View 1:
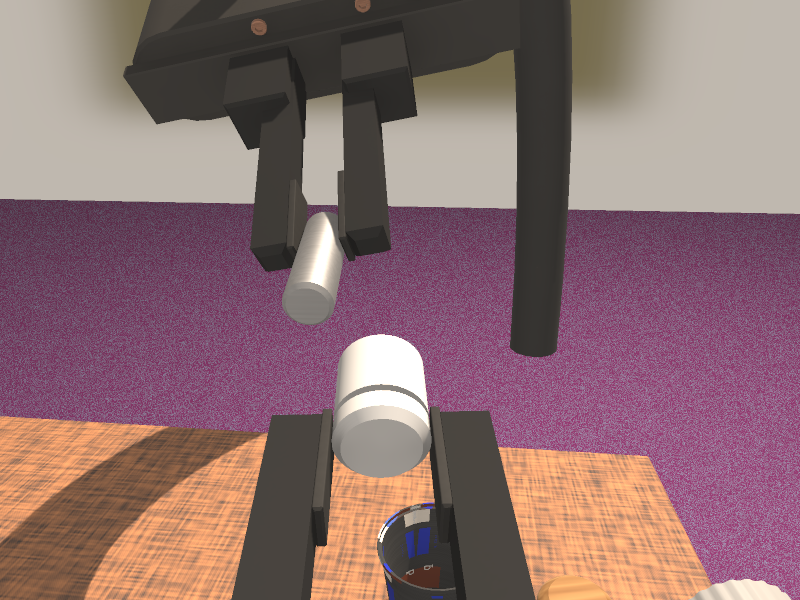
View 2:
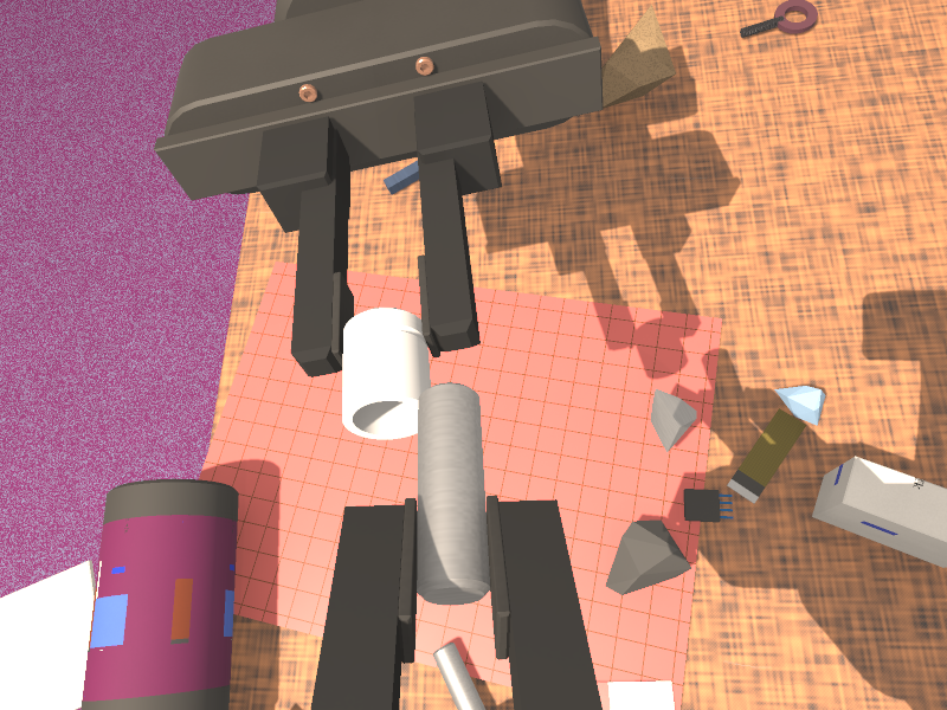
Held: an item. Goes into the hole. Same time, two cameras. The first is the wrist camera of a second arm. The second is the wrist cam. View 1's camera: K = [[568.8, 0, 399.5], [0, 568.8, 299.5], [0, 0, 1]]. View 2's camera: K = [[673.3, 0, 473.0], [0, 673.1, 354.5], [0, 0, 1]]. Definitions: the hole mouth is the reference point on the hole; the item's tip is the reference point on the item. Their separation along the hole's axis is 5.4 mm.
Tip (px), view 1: (307,306)
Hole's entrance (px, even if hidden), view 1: (380,369)
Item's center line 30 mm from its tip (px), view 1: (324,241)
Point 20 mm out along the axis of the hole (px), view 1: (380,319)
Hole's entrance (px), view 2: (387,418)
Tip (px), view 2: (448,396)
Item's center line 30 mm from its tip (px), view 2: (452,552)
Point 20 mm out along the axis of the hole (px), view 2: (390,508)
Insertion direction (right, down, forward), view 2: [-0.10, -0.82, 0.56]
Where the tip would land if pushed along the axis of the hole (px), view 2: (446,372)
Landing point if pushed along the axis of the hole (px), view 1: (304,320)
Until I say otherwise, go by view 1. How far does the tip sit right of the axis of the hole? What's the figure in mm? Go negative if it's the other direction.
-17.2
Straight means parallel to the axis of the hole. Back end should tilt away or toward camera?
away
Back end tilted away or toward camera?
toward
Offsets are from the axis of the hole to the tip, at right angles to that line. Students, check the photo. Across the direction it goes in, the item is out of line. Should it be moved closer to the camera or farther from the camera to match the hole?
Farther
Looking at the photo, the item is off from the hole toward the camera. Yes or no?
Yes
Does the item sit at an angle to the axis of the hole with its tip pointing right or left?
Left
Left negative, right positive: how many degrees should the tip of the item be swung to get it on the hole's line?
2°
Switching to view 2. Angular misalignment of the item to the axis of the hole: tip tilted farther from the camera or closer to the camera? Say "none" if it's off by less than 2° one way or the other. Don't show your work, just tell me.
none
